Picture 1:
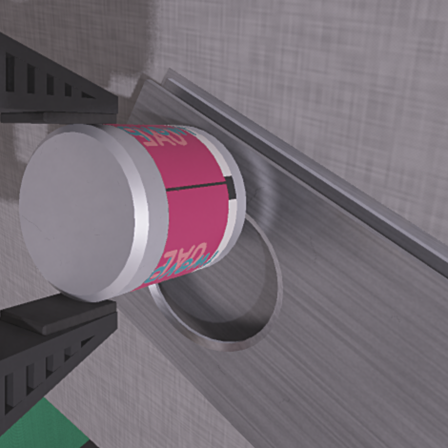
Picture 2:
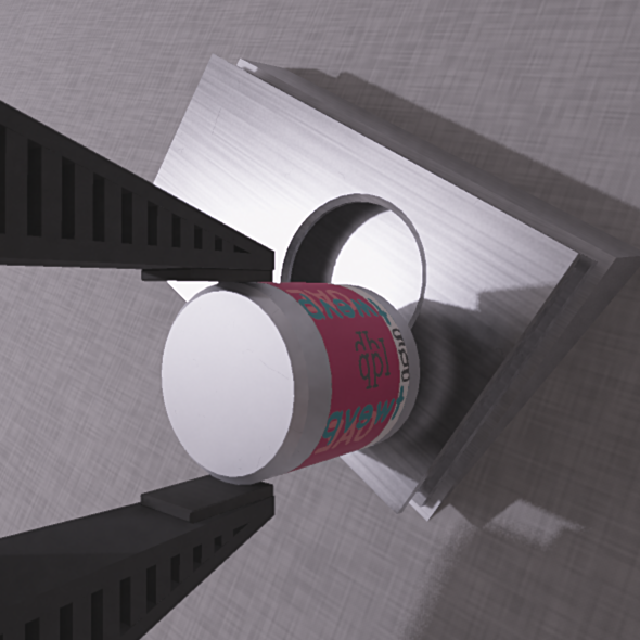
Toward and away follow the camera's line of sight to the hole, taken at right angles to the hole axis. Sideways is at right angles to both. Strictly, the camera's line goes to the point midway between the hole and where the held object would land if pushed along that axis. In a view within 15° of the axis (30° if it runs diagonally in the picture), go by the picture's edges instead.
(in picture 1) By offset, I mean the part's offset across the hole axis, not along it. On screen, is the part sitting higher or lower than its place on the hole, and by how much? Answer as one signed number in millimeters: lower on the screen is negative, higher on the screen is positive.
+23 mm
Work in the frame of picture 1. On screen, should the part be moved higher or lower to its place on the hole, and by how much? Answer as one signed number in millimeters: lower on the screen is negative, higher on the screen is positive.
-23 mm
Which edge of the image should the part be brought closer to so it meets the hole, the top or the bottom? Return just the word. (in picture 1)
bottom
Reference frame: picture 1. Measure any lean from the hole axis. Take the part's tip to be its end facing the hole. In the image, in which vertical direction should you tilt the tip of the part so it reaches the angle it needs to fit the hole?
Up
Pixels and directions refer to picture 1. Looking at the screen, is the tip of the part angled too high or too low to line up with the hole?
Too low
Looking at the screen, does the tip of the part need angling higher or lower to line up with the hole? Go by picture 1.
Higher
